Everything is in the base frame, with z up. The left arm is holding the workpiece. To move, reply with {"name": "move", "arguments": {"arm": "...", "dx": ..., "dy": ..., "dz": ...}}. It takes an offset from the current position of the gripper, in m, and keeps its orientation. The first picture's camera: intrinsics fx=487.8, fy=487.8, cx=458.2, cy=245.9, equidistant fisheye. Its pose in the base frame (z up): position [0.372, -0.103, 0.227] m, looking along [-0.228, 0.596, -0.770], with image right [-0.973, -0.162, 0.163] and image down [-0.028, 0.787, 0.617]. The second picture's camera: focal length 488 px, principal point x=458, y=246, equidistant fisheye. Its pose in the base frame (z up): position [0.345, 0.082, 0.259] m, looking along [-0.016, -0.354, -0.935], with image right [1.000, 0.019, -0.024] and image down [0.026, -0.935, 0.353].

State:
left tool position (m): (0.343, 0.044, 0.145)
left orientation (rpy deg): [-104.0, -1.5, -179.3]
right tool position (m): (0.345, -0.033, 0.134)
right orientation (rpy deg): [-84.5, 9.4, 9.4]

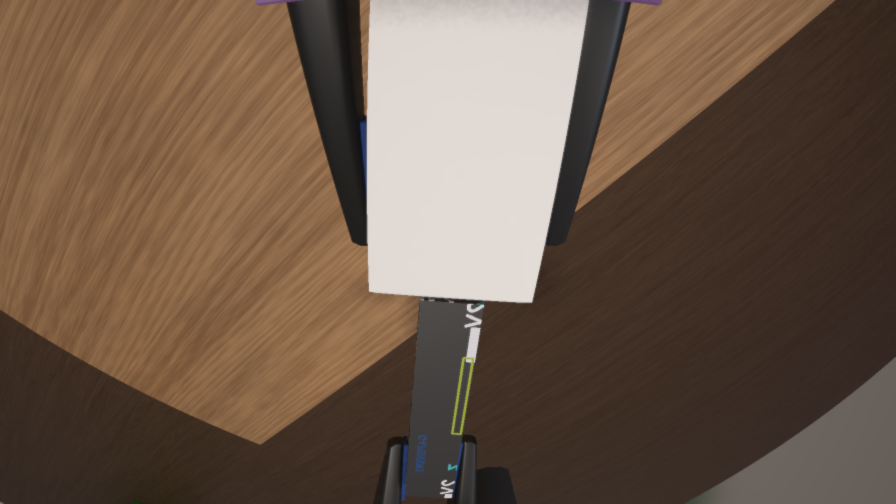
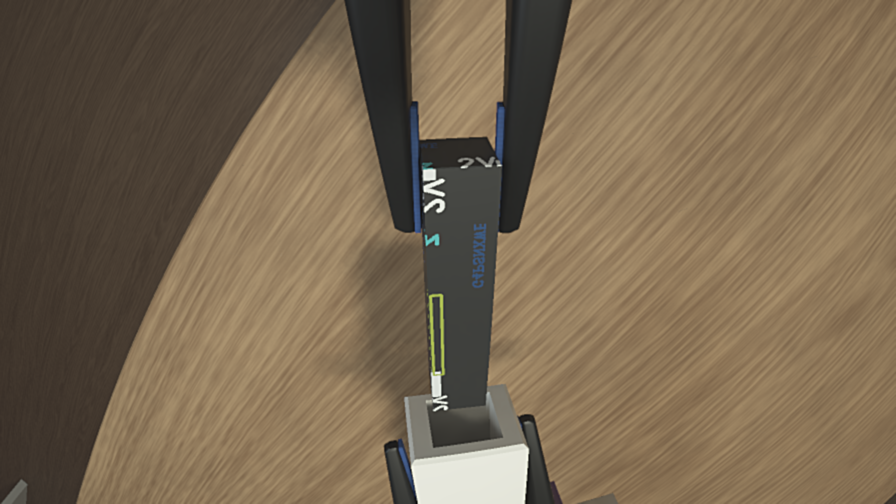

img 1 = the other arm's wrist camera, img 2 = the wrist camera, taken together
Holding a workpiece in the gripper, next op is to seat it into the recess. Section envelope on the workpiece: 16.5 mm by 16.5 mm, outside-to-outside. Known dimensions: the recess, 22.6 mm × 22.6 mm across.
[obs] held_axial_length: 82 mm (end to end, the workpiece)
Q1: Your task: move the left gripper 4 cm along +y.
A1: {"name": "move", "arguments": {"arm": "left", "dx": 0.000, "dy": 0.040, "dz": 0.000}}
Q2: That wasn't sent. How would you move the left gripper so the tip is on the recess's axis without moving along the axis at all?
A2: {"name": "move", "arguments": {"arm": "left", "dx": 0.002, "dy": 0.000, "dz": 0.003}}
